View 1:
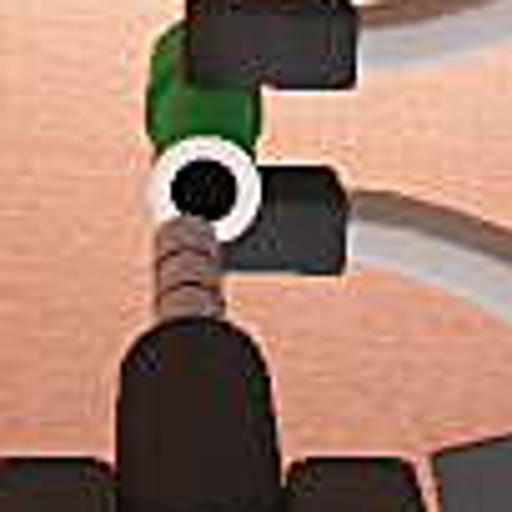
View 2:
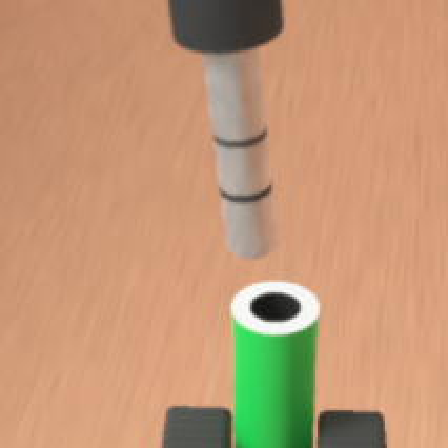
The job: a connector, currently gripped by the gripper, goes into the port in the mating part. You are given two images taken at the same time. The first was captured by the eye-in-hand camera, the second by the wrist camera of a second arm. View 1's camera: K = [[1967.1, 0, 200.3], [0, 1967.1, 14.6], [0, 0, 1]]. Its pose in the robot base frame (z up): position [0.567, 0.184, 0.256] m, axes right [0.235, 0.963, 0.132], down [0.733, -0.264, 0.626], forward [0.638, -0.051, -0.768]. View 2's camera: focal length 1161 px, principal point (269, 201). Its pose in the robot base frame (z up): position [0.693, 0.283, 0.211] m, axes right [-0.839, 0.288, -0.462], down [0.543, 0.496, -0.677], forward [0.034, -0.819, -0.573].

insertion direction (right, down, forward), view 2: [-0.01, 0.86, 0.52]
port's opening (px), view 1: (204, 191)
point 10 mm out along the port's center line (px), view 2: (276, 241)
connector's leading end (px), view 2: (253, 249)
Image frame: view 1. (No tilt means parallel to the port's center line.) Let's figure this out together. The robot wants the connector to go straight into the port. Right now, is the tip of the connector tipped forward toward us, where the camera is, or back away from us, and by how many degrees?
Forward toward us, 5 degrees.
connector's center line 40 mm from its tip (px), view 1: (197, 445)
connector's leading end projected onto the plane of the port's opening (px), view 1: (186, 218)
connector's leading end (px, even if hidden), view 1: (185, 241)
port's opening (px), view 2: (275, 307)
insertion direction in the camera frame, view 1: [0.00, -0.19, 0.98]
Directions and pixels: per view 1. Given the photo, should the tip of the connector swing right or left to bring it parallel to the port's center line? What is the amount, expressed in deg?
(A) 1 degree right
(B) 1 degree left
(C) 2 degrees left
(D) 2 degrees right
D
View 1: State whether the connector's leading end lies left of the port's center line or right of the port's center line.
left
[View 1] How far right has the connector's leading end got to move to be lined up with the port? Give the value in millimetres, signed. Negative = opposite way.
2
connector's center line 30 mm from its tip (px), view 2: (228, 29)
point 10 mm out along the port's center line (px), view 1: (204, 220)
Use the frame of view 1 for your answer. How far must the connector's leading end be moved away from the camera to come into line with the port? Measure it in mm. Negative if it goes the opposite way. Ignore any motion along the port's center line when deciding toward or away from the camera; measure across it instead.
-3
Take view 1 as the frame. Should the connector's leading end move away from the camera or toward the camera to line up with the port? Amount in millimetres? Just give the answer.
toward, 3 mm
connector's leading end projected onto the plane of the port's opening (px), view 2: (253, 298)
